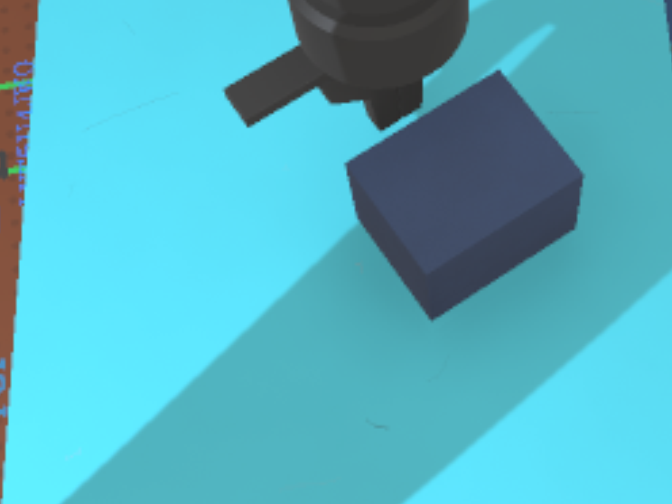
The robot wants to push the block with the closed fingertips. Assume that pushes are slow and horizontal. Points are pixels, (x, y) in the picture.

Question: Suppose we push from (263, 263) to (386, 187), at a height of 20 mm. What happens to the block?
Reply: It slides, and turns clockwise by about 20° (seen from above).
